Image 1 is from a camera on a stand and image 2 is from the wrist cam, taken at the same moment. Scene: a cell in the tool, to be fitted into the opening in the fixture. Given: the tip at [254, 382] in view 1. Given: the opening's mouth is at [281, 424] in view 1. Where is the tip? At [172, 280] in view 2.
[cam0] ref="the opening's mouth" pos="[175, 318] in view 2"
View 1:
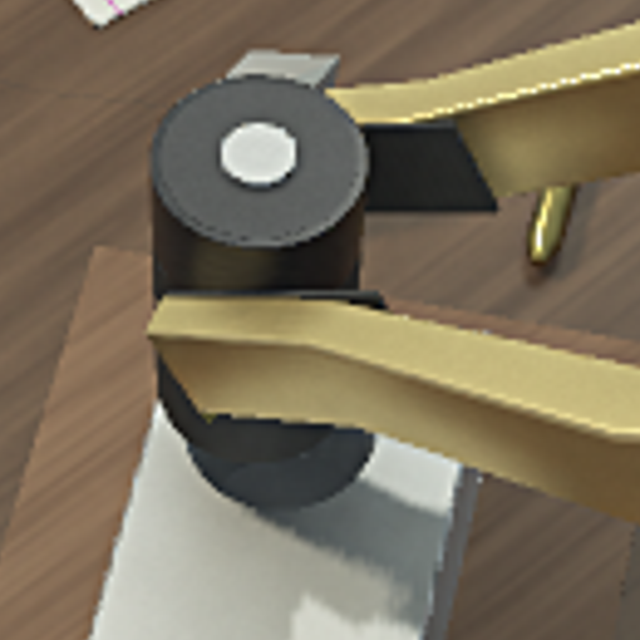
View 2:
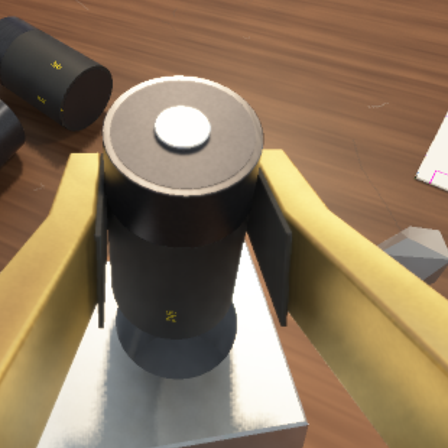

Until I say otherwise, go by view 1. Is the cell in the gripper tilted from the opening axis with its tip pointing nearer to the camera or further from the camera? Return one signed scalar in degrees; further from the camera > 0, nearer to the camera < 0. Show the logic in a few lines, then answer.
Tip at [254, 382]
50 mm back along its center line: [257, 202]
If it were straight, that would be at [239, 216]
The difference has a component of 13.0 px further from the camera
At about 5.44 px/mm, that's 13.0 / 5.44 = 2.4 mm
Its top leans asin(2.4 / 50) = 3° that way, so its tip points nearer to the camera
Answer: -3
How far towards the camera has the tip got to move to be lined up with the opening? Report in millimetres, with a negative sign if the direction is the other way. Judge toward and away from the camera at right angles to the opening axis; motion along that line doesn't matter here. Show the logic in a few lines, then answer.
View 1: tip at [254, 382], opening at [281, 424]
View 2: tip at [172, 280], opening at [175, 318]
Let g be the gap along the axis, d the offset away from view 1's camera, and s the offset to the right in view 1
s ≈ -4.0 mm
In view 1 it looks 7.5 mm out along the axis: 0.49 g + 0.87 d + 0.01 s = 7.5
In view 2 it looks -0.3 mm across the axis (right is positive): 0.9 d + 0.43 s = -0.3
Solving: g = 12.6 mm, d = 1.6 mm
Answer: 1.6
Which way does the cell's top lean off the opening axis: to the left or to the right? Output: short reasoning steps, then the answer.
Tip at [254, 382]
50 mm back along its center line: [257, 202]
If it were straight, that would be at [239, 216]
The difference has a component of 20.0 px to the right
At about 6.52 px/mm, that's 20.0 / 6.52 = 3.1 mm
Its top leans asin(3.1 / 50) = 4° that way, so its tip points to the left
Answer: Right
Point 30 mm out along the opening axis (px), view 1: [274, 333]
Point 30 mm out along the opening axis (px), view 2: [171, 258]
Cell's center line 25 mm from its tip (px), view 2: [175, 228]
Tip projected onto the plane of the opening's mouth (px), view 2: [173, 304]
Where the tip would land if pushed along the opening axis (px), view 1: [257, 418]
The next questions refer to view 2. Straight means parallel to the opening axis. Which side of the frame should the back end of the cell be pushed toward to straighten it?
Left
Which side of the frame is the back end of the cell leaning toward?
Right
